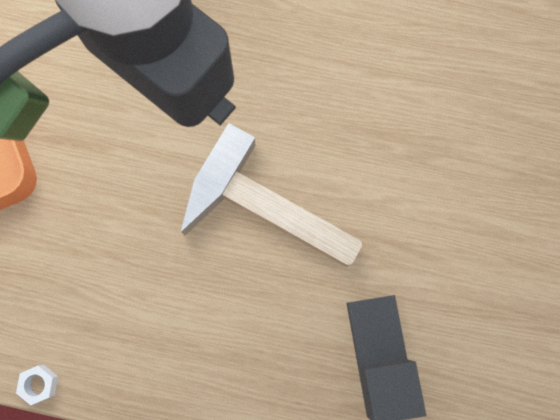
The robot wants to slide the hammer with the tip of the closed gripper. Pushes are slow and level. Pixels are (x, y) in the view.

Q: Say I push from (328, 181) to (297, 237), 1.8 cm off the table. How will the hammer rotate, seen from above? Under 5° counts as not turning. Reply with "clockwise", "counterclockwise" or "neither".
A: clockwise

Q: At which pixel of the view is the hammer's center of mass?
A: (224, 177)

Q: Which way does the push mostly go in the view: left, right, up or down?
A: down
